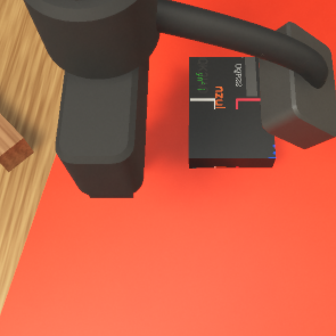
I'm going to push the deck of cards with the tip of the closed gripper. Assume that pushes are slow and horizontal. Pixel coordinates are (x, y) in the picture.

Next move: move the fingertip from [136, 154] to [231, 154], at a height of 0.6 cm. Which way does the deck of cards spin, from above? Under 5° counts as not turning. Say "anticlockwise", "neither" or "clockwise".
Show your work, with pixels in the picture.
In the picture, it goes mostly right.
The center of mass is at [229, 111].
The push's line passes below the center of mass.
Pushing right, below the center of mass, turns it counterclockwise.
Answer: anticlockwise
